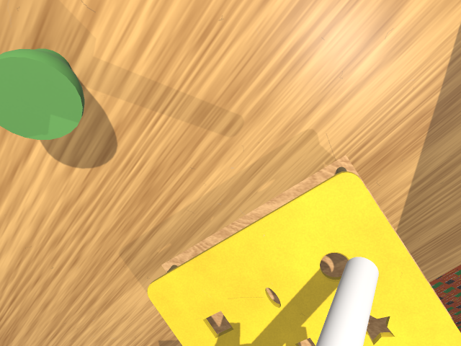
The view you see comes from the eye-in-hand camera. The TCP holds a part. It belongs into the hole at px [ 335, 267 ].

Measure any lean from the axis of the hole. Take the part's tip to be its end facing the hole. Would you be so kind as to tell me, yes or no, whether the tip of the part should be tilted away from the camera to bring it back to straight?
Yes
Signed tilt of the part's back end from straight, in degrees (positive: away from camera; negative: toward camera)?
+4°
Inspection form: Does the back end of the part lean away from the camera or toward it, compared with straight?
The back end leans 4° away from the camera.
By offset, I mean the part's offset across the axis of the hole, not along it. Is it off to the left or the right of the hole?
right
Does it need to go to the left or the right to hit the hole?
left
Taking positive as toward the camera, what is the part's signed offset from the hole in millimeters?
+12.3 mm
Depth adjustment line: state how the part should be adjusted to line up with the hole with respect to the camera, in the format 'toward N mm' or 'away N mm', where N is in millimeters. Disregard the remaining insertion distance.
away 12.3 mm
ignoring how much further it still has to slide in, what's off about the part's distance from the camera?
it's too close
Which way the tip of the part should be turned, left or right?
It should be turned to the left.
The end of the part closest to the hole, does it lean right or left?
It leans right.
